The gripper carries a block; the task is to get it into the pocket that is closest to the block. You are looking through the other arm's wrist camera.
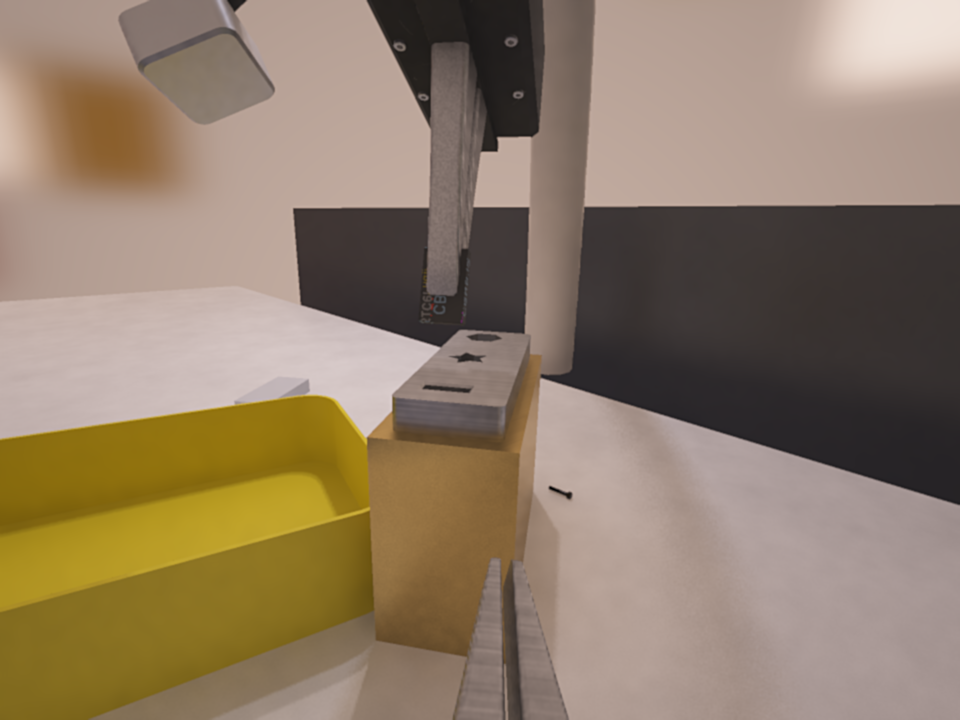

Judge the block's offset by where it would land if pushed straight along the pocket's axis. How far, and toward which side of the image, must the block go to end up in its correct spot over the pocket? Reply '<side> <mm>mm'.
right 1.9mm

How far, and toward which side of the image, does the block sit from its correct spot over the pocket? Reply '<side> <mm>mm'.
left 1.9mm

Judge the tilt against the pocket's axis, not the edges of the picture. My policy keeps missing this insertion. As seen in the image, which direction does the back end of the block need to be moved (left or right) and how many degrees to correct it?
Left, 4.4 degrees

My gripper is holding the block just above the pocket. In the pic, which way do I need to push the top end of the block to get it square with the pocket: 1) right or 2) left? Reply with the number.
2

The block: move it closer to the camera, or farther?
Closer

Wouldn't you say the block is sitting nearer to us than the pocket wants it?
No

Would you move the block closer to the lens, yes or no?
Yes

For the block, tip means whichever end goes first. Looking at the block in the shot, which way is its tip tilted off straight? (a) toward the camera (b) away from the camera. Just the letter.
a
